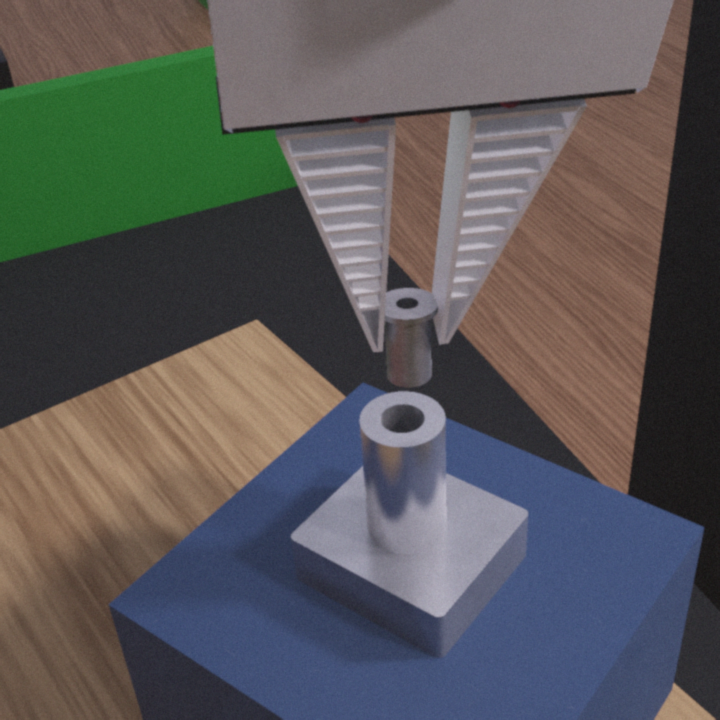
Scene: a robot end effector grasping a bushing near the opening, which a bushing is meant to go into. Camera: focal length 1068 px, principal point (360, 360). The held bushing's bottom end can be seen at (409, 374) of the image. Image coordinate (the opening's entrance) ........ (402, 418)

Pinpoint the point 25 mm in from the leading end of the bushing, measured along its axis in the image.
(407, 306)
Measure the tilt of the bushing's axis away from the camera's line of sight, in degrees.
56 degrees
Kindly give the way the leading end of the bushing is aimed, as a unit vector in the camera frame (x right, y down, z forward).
[0.05, 0.84, 0.54]
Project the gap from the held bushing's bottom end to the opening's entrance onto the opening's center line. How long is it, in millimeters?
18.0 mm
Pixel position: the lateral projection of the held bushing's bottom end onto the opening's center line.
(400, 375)
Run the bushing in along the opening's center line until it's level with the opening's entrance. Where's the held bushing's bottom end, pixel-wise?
(410, 418)
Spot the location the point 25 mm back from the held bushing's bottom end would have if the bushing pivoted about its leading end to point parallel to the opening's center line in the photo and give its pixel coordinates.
(407, 309)
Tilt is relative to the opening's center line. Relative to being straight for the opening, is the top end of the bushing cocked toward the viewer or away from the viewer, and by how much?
Away from the viewer, 4°
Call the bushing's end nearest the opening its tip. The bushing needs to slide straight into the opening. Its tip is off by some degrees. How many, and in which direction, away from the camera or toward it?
4 degrees, toward the camera.
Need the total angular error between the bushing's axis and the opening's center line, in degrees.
4 degrees
